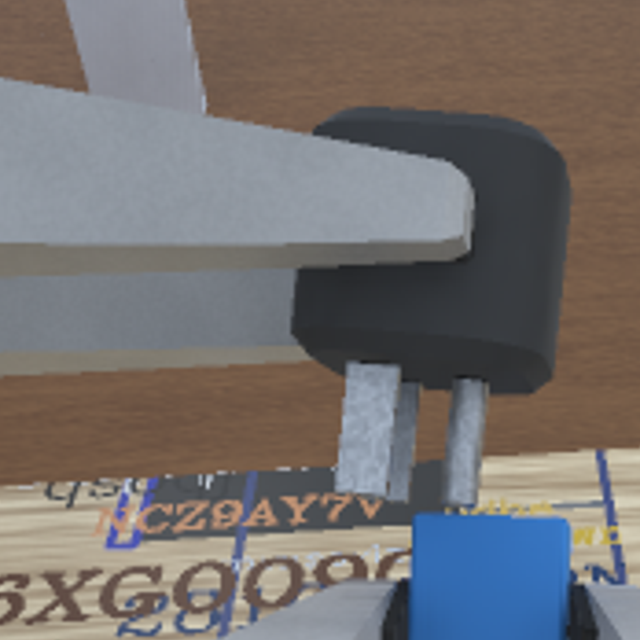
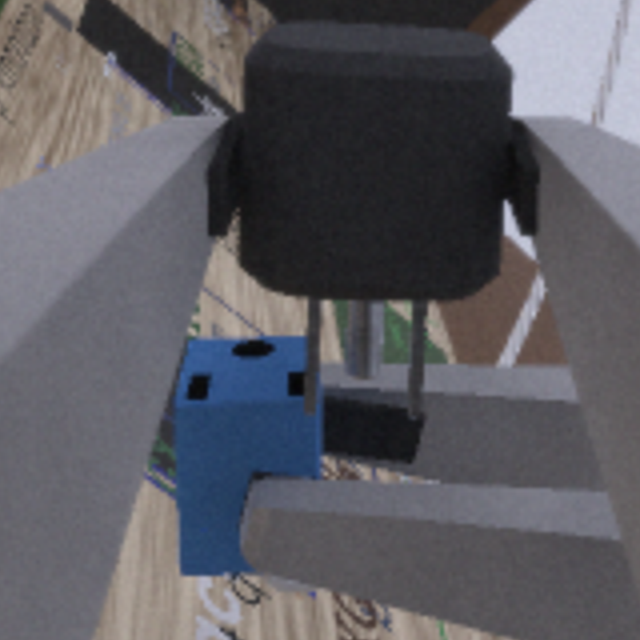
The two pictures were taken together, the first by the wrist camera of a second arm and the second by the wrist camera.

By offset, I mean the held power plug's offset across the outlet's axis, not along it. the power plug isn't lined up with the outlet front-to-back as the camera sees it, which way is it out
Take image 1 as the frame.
forward, toward the camera

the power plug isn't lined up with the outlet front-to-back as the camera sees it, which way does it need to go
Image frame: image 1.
back, away from the camera

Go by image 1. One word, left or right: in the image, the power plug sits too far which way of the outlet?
left

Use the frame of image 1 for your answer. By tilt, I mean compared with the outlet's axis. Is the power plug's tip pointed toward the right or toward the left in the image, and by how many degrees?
Toward the left, 3.2°

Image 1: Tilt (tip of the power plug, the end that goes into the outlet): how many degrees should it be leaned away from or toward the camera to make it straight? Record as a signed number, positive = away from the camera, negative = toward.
-3.2°

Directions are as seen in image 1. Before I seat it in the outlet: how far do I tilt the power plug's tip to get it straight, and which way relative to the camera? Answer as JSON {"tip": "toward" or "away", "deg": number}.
{"tip": "toward", "deg": 3.2}
